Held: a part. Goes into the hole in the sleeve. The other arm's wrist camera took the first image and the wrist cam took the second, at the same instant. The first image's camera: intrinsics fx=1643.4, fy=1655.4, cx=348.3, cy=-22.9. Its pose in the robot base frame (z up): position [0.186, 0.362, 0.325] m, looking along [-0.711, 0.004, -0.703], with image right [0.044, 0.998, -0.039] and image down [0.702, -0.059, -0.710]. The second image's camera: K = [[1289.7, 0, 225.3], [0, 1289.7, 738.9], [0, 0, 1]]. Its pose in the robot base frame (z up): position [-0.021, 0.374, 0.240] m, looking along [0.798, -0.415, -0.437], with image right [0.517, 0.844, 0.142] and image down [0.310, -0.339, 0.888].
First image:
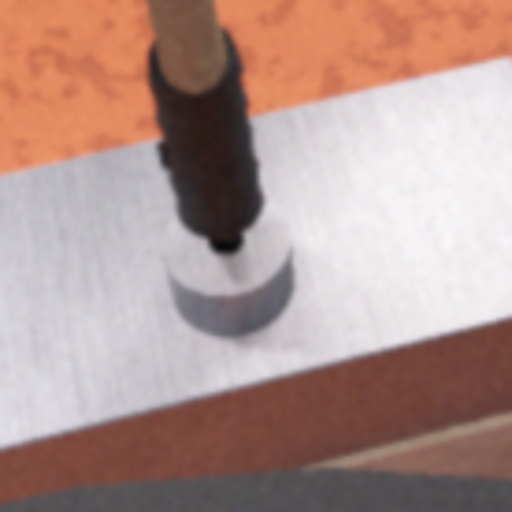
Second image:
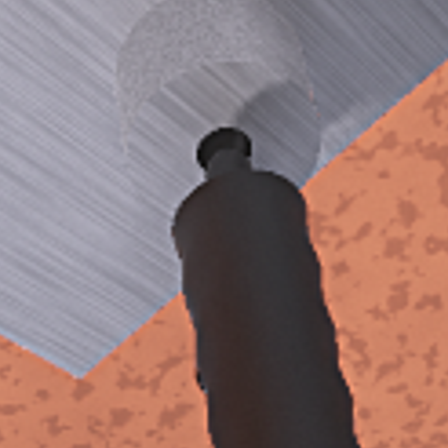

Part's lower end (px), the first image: (226, 233)
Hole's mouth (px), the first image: (226, 241)
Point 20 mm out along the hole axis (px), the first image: (212, 145)
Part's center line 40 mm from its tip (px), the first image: (188, 40)
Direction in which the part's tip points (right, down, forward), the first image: [0.05, 0.67, 0.74]
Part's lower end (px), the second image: (226, 161)
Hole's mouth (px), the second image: (224, 151)
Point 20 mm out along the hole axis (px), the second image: (259, 322)
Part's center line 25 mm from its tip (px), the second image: (275, 392)
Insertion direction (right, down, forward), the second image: [-0.14, -0.89, 0.44]
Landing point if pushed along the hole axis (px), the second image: (224, 149)
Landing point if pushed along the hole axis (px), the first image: (227, 240)

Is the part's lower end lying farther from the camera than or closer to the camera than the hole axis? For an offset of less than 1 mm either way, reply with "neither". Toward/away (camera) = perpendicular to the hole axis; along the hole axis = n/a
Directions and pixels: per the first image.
neither

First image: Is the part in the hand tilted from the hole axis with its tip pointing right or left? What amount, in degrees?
Right, 1°

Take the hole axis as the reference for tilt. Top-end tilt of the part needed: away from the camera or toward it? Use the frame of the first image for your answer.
The top end needs tilting 3° away from the camera.

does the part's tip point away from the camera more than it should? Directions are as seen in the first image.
yes
